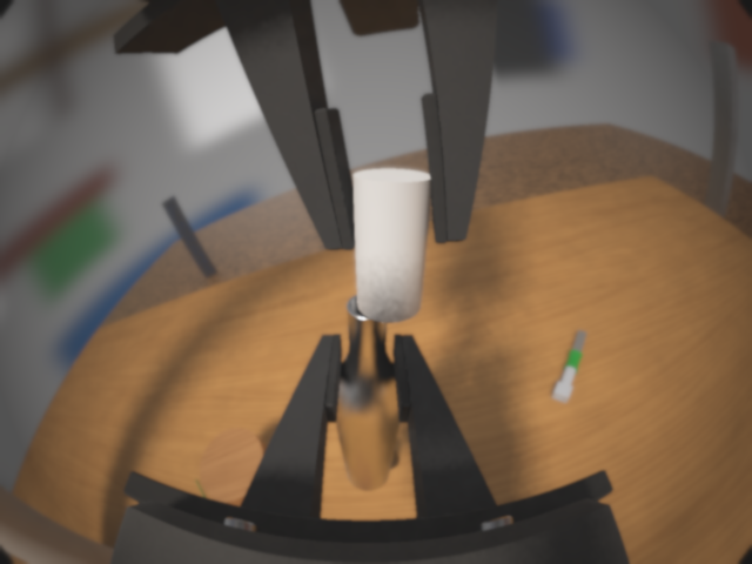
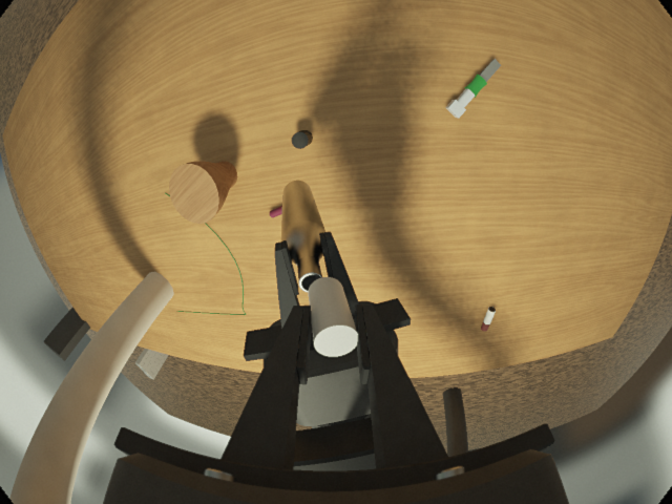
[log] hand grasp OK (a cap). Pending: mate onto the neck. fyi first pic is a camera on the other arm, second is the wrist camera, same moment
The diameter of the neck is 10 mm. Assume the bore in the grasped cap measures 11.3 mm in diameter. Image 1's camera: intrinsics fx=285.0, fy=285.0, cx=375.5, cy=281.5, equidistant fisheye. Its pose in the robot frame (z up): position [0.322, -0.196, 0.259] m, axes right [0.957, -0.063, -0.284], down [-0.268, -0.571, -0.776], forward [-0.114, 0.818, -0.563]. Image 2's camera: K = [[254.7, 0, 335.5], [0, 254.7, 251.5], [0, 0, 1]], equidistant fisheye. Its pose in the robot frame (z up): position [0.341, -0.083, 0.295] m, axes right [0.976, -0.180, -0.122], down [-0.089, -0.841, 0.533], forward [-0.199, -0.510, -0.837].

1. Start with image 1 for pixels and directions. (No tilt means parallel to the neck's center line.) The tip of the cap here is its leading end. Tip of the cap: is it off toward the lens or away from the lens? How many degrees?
Toward the lens, 3°
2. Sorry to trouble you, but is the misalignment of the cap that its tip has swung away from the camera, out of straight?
No
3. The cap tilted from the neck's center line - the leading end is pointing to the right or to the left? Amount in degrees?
right, 1°
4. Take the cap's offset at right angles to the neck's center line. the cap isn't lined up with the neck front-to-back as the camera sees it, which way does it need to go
back, away from the camera
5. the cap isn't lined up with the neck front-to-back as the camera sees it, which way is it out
forward, toward the camera
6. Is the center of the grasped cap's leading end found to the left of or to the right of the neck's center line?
right
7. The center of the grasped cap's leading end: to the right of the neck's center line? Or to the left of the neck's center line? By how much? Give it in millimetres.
right, 5.0 mm
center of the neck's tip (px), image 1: (367,304)
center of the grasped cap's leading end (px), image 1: (389,303)
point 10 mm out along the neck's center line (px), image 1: (367,269)
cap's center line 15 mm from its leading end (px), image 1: (391,241)
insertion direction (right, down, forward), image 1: [-0.02, 0.82, 0.57]
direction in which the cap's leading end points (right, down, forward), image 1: [0.00, 0.85, 0.52]
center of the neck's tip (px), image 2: (311,283)
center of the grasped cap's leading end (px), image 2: (325,291)
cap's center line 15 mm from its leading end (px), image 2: (330,315)
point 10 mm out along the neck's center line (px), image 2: (314,298)
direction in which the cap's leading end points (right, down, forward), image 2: [-0.15, -0.43, 0.89]
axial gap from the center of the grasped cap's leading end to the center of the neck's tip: 3.1 mm
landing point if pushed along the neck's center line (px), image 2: (324,287)
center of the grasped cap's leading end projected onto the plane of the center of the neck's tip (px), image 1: (388,314)
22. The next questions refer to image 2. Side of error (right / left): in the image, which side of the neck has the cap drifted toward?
Right
